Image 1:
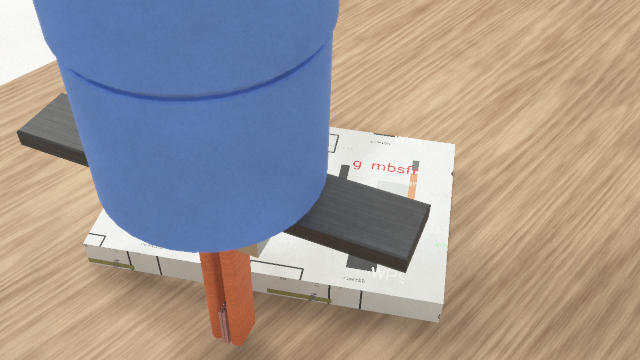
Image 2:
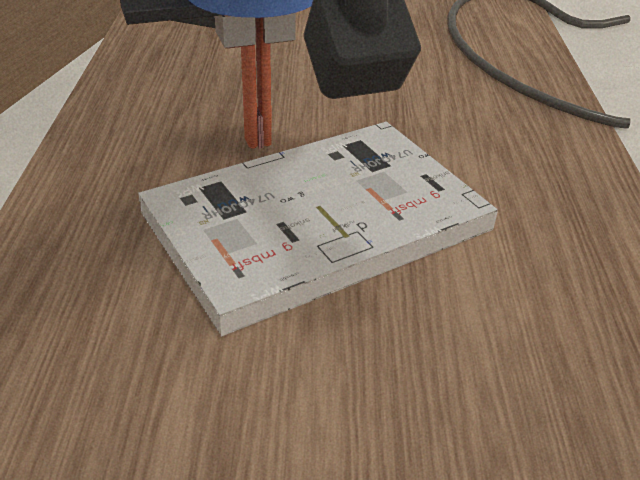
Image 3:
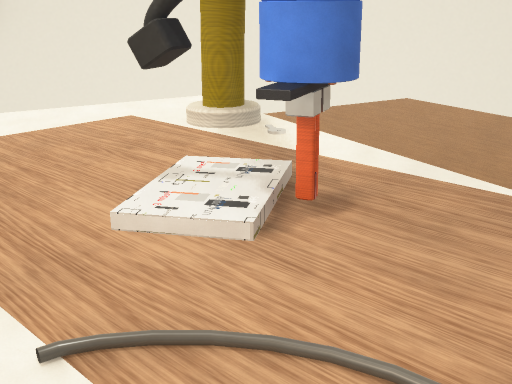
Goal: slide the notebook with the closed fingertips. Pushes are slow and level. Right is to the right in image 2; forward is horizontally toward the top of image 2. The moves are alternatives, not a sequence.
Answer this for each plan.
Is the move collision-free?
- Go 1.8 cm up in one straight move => Yes.
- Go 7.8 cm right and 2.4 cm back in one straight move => No.
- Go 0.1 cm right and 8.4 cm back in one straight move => No.
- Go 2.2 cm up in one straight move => Yes.
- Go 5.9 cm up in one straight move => Yes.
